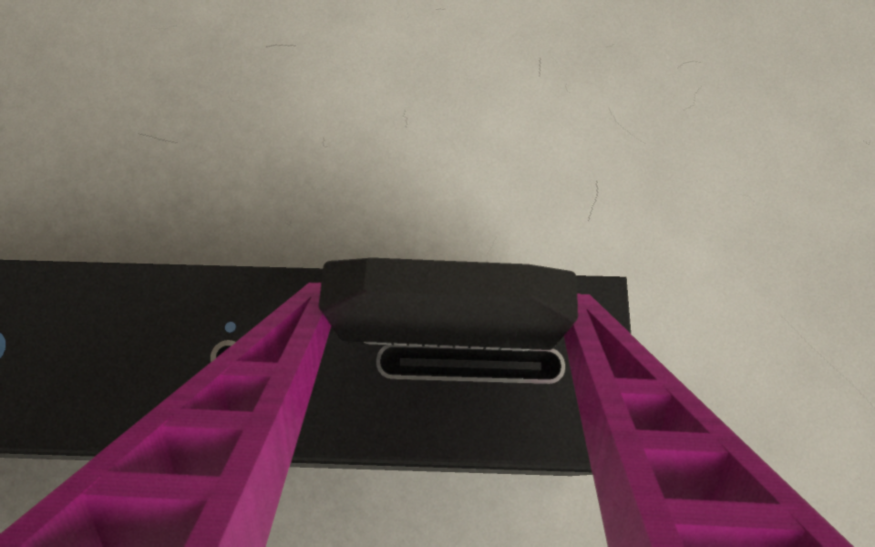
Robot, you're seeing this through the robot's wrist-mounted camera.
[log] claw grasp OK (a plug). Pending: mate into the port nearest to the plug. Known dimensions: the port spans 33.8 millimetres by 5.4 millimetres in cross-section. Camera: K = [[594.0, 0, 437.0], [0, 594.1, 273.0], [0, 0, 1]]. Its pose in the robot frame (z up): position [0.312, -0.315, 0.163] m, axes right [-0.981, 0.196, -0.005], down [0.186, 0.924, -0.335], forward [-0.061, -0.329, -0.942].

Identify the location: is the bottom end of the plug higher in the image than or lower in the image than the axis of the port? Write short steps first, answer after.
Bottom at (446, 335), port at (470, 363)
Gap along the axis ≈ 1.1 mm
Pushed straight in, it lands at (446, 336)
Its miss has a component of 26.2 px up in the image
Scale that way ≈ 5.25 px/mm
Offset = 26.2 / 5.25 = 5.0 mm
Answer: Higher
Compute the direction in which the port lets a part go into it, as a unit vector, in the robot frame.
[0.00, 0.00, -1.00]
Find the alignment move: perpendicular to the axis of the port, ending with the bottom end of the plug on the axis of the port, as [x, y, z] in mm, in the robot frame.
[-3.4, 5.8, 0.0]
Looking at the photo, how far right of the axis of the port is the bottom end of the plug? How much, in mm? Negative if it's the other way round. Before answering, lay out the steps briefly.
Bottom at (446, 335), port at (470, 363)
Gap along the axis ≈ 1.1 mm
Pushed straight in, it lands at (446, 336)
Its miss has a component of 23.5 px left
Scale that way ≈ 5.32 px/mm
Offset = 23.5 / 5.32 = 4.4 mm
Answer: -4.4
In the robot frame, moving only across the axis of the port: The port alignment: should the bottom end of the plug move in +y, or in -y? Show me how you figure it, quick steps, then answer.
Move right ≈ 4.4 mm, along [-0.98, 0.20, 0.00]
Move down in the image ≈ 5.0 mm, along [0.20, 0.98, 0.00]
y: 4.4 × 0.2 + 5.0 × 0.98 = 5.8 mm
Answer: +y
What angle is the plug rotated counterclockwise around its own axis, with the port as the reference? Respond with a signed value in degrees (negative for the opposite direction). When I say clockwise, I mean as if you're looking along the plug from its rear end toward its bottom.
-1
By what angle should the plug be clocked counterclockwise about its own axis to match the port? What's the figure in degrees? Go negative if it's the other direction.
1
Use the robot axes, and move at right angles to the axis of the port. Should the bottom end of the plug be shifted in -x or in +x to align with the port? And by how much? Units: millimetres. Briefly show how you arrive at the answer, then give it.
Move right ≈ 4.4 mm, along [-0.98, 0.20, 0.00]
Move down in the image ≈ 5.0 mm, along [0.20, 0.98, 0.00]
x: 4.4 × -0.98 + 5.0 × 0.2 = -3.3 mm
Answer: -x, 3.3 mm
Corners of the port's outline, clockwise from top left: (382, 346), (559, 351), (560, 380), (380, 374)
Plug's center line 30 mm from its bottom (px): (448, 284)
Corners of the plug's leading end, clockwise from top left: (361, 319), (533, 327), (533, 351), (359, 343)
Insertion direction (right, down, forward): [0.00, 0.33, 0.94]
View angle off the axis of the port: 11°
